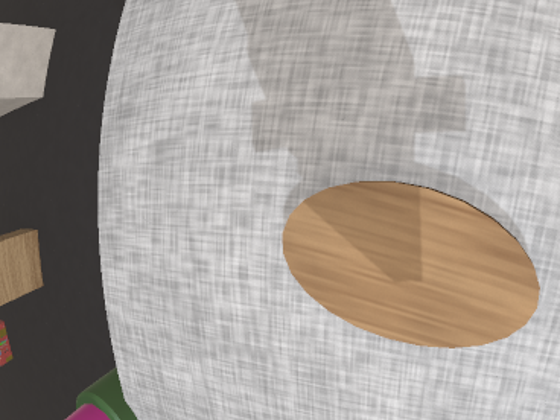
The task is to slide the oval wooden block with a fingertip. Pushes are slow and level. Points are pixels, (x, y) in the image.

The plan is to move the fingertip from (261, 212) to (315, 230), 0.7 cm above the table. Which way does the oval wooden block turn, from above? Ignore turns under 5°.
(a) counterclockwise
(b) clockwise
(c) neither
c
